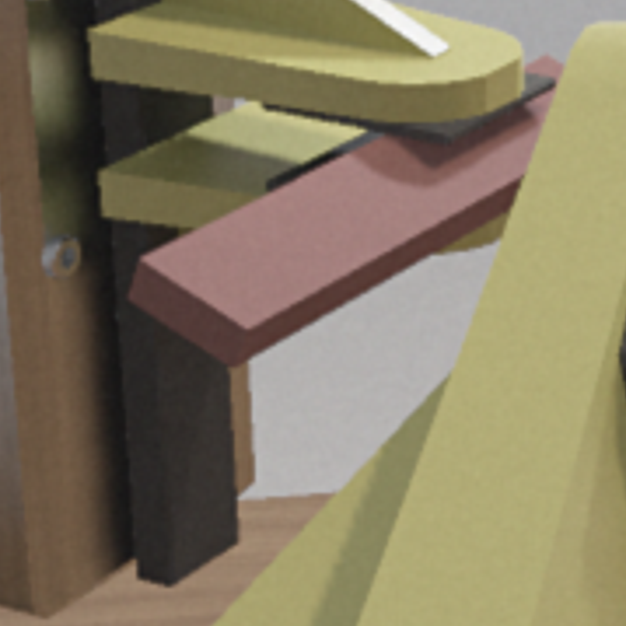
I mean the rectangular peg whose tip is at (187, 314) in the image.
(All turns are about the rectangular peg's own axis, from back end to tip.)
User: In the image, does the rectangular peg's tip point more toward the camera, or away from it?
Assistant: Toward

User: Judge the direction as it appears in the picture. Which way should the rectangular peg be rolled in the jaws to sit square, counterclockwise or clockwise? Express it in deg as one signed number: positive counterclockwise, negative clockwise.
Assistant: 22
